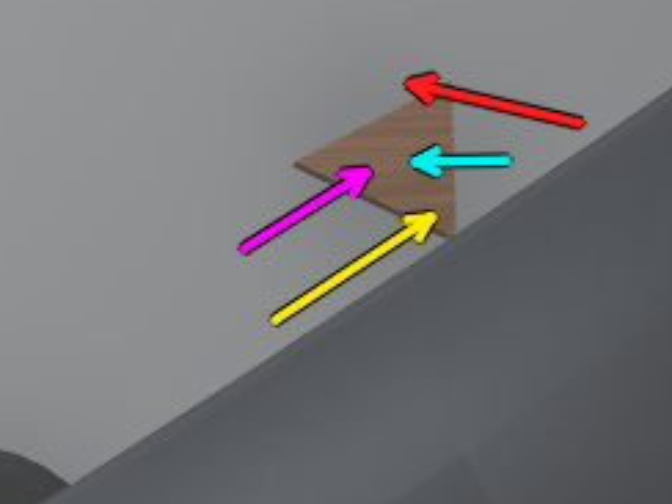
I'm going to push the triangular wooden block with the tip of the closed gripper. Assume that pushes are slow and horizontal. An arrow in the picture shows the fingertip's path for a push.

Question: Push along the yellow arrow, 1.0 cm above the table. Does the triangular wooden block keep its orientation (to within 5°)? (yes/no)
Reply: no
